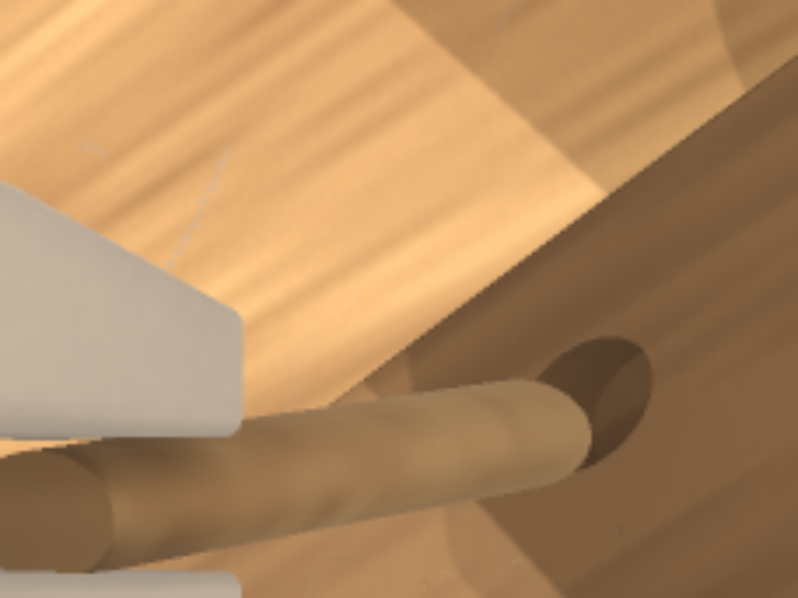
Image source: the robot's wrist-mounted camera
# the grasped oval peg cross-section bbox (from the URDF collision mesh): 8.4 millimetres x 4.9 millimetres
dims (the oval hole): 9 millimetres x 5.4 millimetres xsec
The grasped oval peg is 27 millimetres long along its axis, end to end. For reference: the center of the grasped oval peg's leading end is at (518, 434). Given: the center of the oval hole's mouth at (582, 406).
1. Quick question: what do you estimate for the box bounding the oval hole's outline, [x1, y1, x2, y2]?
[515, 337, 652, 474]
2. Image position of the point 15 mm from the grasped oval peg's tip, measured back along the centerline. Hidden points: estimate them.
(272, 476)
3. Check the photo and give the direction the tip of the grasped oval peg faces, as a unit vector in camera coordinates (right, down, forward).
[0.61, -0.12, 0.78]
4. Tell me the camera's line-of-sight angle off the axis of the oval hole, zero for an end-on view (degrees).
40
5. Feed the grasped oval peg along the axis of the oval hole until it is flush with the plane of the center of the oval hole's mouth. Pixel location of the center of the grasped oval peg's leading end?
(592, 431)
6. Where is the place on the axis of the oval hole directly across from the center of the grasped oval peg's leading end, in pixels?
(507, 407)
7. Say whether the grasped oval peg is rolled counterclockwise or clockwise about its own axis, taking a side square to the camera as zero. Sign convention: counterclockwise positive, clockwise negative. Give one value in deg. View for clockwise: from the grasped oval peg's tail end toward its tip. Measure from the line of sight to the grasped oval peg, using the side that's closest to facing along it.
-6
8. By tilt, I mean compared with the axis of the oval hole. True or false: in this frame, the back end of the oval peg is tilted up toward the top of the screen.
False
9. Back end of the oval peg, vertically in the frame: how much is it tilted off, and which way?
5°, down
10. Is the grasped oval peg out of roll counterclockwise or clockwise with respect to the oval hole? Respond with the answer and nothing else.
Clockwise
